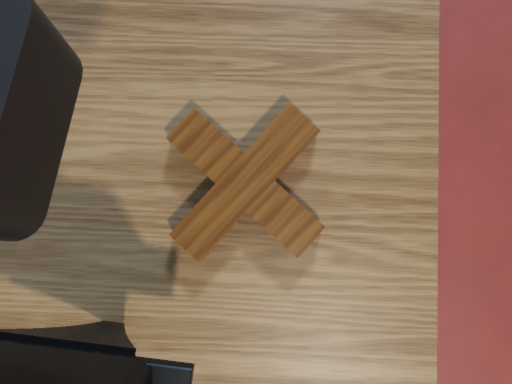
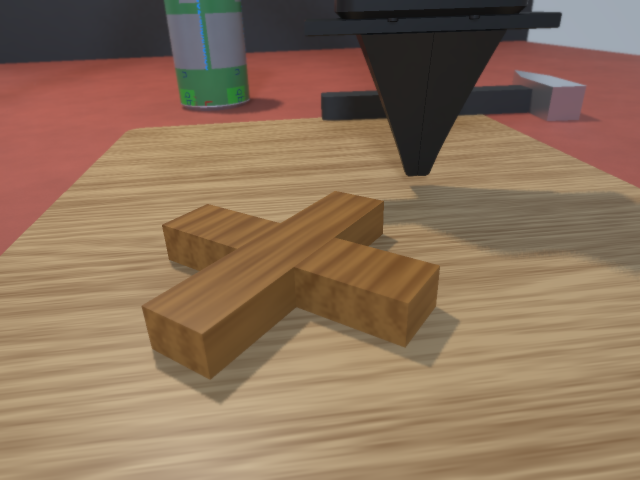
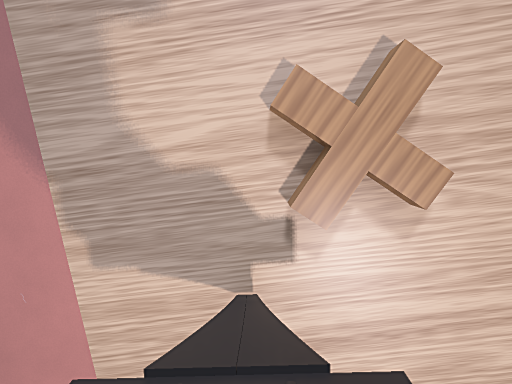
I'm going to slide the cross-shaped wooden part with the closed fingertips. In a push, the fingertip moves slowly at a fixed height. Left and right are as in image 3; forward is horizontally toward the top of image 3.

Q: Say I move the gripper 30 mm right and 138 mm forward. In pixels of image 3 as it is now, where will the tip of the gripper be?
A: (305, 44)

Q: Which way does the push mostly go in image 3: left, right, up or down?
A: up

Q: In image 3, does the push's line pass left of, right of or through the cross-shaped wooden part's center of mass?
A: Left of it

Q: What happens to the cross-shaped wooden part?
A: It slides, and turns clockwise by about 35° (seen from above).

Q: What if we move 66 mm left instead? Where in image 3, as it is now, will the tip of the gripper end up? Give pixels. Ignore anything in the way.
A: (133, 296)

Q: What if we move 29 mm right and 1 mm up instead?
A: (297, 298)
